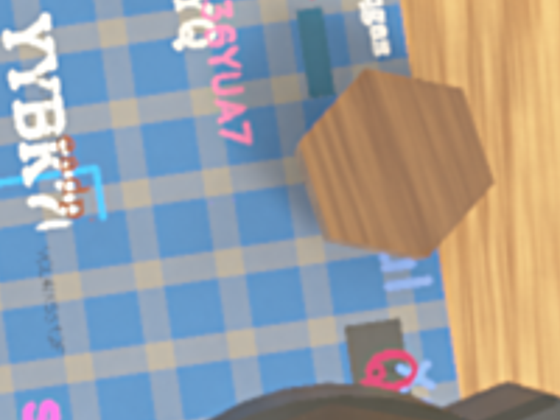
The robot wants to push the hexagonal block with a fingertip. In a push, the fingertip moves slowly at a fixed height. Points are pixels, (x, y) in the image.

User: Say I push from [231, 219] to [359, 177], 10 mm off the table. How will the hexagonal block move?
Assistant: It slides along with almost no turn.
